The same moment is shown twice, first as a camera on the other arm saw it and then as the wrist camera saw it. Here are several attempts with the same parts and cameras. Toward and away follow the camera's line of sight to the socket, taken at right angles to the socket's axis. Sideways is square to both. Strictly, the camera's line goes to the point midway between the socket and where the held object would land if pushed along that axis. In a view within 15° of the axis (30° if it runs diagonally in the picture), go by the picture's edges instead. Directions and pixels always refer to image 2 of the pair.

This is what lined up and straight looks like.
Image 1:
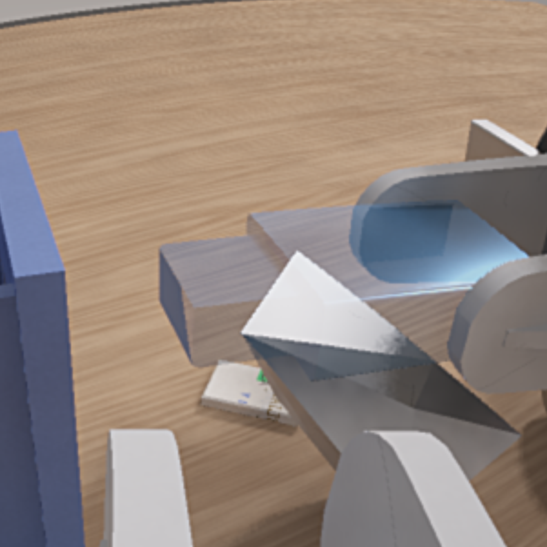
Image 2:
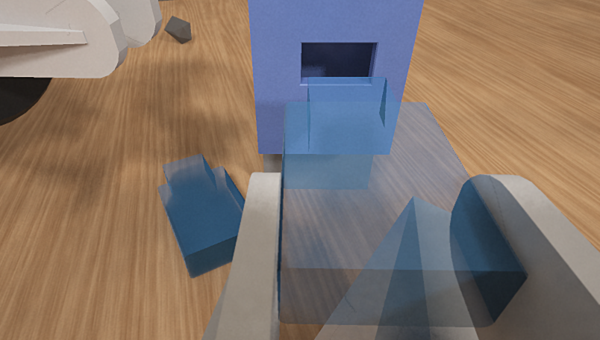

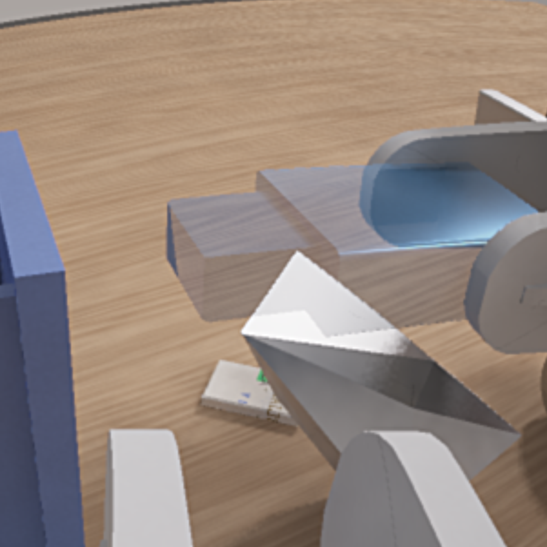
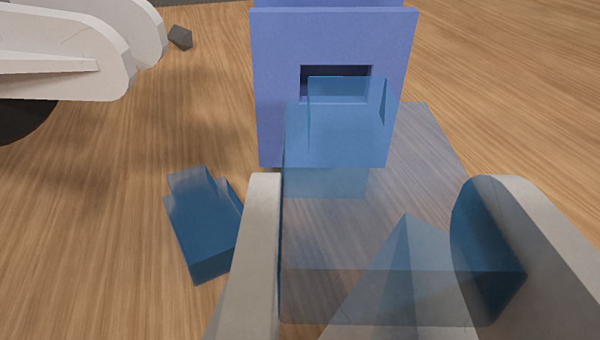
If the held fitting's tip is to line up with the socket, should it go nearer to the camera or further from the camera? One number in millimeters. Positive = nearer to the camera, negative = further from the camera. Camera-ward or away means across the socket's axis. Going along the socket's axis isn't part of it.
-7.7

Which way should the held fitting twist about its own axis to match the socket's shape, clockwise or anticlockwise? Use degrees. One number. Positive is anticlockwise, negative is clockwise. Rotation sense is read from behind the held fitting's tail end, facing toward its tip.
0.0

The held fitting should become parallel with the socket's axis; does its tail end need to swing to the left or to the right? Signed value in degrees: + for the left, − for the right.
0.0

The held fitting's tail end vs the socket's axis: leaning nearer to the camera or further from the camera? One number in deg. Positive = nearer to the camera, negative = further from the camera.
-0.2
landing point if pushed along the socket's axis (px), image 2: [336, 62]

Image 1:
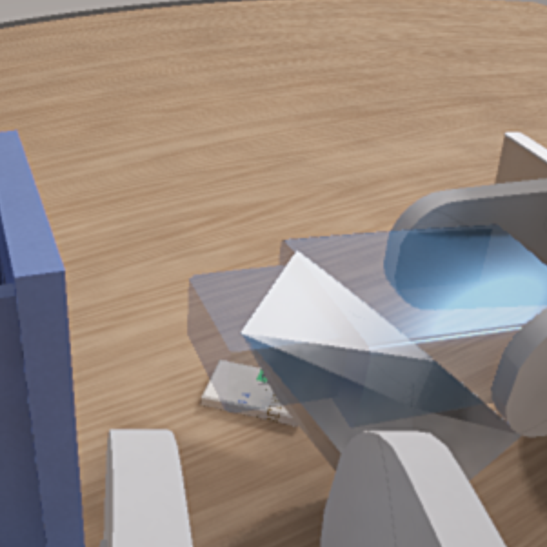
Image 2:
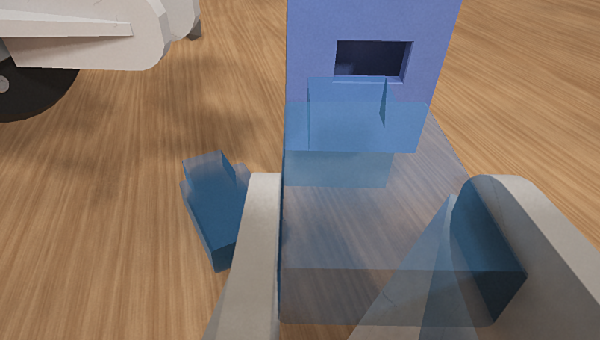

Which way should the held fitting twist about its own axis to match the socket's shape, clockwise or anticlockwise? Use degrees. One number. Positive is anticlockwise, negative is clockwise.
-1.2

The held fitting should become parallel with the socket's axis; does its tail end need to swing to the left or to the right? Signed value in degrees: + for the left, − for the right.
0.0

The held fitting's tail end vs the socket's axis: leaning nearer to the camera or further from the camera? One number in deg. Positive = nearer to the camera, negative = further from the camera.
0.0
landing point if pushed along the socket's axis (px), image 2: [336, 62]

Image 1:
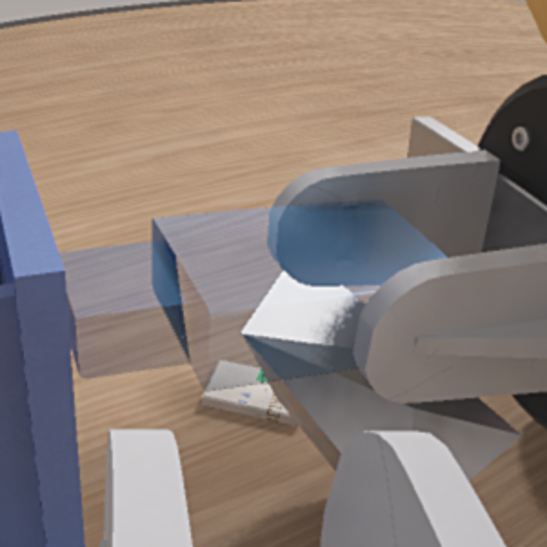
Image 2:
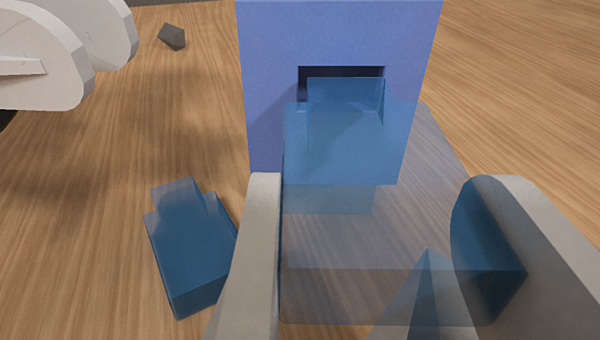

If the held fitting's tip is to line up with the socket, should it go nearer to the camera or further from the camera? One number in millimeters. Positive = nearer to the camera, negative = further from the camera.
0.0

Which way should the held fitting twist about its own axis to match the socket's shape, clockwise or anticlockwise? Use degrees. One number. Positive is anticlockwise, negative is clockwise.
0.0

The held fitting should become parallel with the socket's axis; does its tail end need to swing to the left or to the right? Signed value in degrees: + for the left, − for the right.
0.2

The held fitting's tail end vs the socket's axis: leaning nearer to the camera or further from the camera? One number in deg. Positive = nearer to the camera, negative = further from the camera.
0.0
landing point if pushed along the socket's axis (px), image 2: [342, 89]
